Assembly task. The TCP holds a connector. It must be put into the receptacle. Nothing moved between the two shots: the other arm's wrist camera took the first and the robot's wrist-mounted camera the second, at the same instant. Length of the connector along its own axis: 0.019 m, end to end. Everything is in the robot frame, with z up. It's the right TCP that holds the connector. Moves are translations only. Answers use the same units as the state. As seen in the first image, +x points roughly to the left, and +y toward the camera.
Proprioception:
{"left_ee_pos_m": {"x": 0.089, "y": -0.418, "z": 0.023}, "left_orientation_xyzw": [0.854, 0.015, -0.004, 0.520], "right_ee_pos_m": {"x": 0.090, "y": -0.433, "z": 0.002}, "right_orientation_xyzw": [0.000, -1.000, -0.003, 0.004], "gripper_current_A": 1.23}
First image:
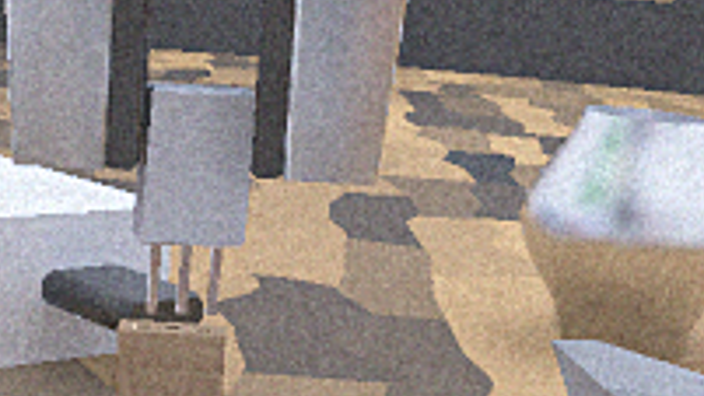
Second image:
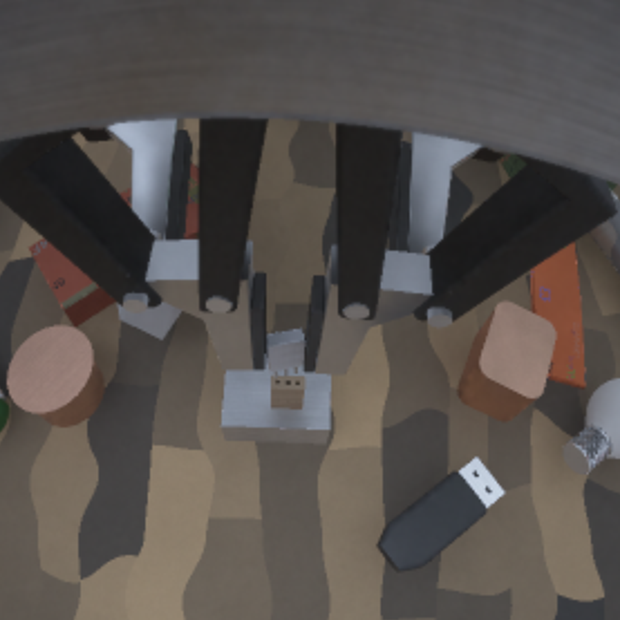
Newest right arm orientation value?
[0.000, -1.000, -0.003, 0.004]

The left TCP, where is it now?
{"x": 0.089, "y": -0.418, "z": 0.023}
